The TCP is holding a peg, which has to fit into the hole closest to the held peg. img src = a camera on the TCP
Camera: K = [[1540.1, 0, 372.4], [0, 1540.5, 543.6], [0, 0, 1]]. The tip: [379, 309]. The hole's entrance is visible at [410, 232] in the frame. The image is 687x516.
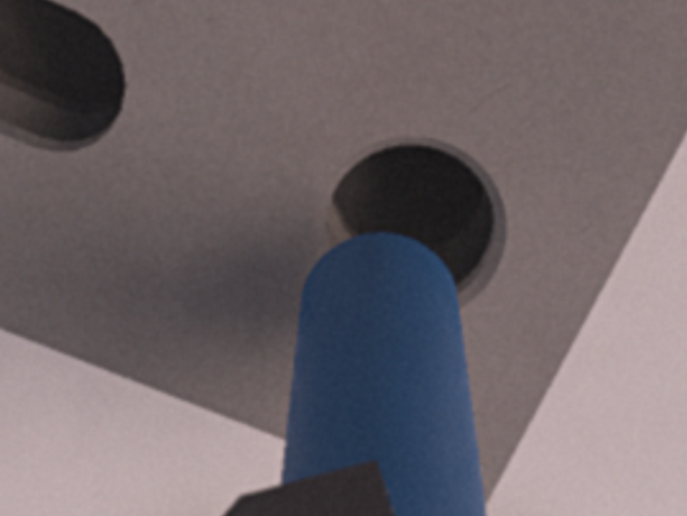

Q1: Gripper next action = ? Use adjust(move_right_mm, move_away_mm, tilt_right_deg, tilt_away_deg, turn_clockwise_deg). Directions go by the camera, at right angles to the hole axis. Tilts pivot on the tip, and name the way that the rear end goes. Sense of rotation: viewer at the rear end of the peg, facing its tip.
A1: adjust(3.2, -4.1, -1, 0, 0)
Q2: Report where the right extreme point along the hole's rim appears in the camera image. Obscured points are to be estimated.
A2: [495, 231]
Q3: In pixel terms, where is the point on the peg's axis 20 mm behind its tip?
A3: [380, 392]
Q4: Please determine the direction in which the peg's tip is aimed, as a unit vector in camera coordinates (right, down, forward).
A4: [0.00, -0.50, 0.87]
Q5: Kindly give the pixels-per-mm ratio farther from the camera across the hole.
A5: 9.3
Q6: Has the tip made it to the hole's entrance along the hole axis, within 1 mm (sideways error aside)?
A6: No
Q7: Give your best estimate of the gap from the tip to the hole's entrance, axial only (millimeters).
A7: 11.4
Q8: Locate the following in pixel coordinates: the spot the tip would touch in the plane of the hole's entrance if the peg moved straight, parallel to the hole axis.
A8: [380, 269]
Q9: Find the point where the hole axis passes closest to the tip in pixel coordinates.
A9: [411, 270]
